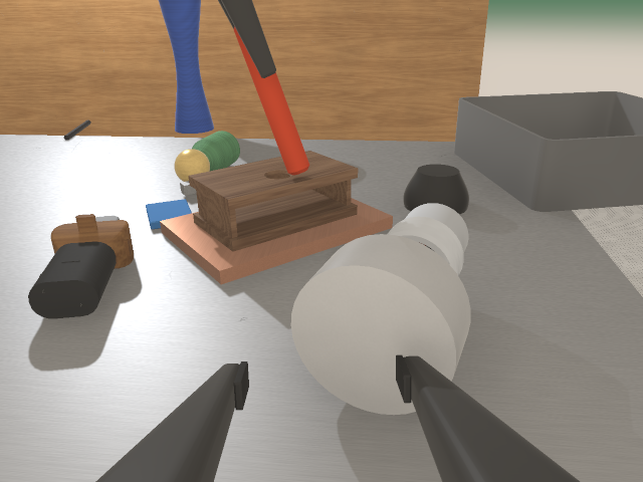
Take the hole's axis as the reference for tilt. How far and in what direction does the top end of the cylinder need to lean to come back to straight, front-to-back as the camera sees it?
9° toward the camera

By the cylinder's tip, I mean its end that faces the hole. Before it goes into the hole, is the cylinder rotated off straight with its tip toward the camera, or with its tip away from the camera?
It's rotated with its tip toward the camera.

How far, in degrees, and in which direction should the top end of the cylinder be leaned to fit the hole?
18° to the right

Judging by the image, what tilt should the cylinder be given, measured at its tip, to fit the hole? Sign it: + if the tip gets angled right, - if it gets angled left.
-18°

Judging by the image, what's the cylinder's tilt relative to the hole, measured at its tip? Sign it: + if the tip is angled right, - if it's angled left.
18°

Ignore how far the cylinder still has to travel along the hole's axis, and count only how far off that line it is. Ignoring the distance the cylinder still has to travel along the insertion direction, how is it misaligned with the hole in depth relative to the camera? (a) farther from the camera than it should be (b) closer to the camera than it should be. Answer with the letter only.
b

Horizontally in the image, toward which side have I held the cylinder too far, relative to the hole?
The right.

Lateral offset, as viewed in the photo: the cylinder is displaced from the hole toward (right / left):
Right

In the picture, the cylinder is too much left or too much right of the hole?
Too much right
